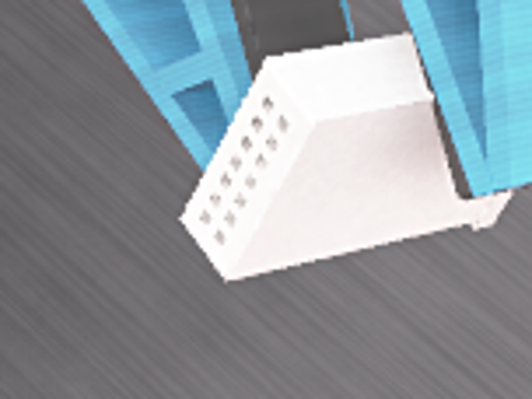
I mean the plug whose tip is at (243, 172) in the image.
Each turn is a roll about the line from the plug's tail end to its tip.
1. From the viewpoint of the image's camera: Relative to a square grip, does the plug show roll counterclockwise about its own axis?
yes
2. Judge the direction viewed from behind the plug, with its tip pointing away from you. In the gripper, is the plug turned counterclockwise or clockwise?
clockwise
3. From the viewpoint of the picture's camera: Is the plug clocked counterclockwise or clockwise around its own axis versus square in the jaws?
counterclockwise
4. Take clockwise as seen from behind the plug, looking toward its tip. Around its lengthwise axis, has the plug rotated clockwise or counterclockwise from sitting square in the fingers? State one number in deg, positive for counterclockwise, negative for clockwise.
-32
